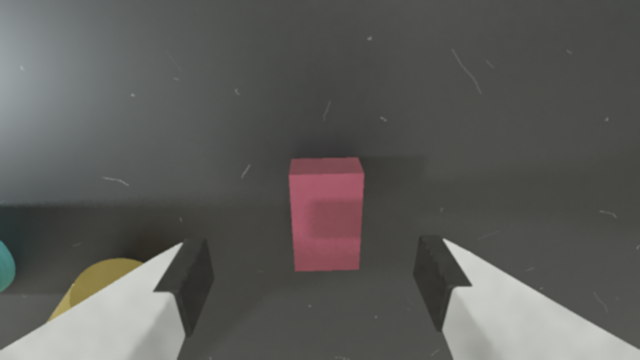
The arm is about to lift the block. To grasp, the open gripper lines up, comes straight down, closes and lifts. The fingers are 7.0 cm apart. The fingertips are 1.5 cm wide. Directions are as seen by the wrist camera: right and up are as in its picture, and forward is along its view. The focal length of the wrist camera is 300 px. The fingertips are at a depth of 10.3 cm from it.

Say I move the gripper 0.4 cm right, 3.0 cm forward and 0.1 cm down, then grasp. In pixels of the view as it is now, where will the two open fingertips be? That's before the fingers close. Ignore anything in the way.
[244, 243] and [402, 241]

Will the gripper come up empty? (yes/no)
no
